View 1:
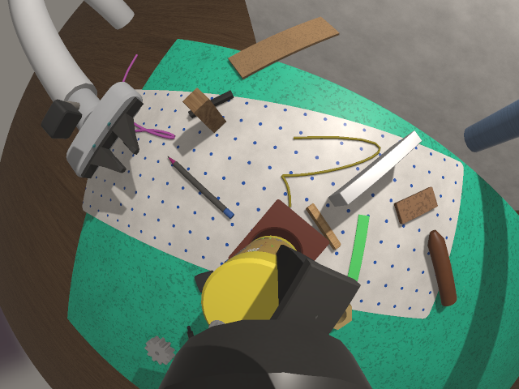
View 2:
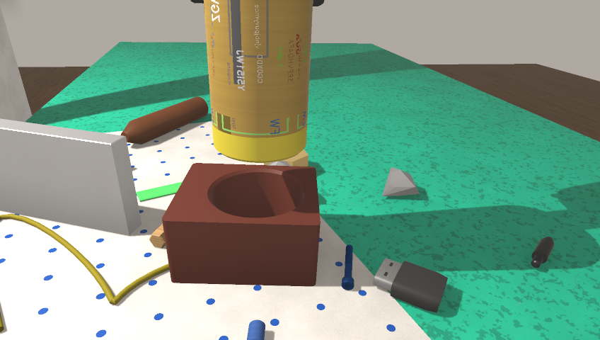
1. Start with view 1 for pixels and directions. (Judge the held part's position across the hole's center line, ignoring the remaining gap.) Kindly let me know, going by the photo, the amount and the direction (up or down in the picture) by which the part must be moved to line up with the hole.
Up, 1.9 mm

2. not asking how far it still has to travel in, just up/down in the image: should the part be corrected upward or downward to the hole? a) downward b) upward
b
